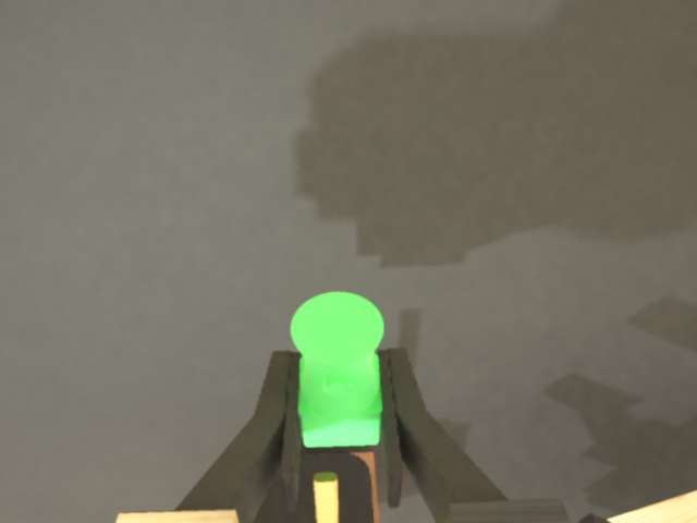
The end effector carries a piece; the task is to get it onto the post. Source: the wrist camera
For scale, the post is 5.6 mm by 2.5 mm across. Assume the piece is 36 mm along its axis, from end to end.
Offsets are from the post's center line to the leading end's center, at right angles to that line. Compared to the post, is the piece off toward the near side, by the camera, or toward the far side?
Toward the far side, 3.9 mm.

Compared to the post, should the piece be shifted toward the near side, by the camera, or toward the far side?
Toward the near side, 3.9 mm.

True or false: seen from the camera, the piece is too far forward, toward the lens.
False

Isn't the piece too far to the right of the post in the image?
Yes

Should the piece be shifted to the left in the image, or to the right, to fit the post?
It should be shifted to the left.

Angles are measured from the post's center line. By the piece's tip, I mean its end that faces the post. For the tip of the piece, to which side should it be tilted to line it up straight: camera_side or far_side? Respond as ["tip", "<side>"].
["tip", "camera_side"]

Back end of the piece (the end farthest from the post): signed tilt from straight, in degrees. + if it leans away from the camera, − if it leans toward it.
-14°
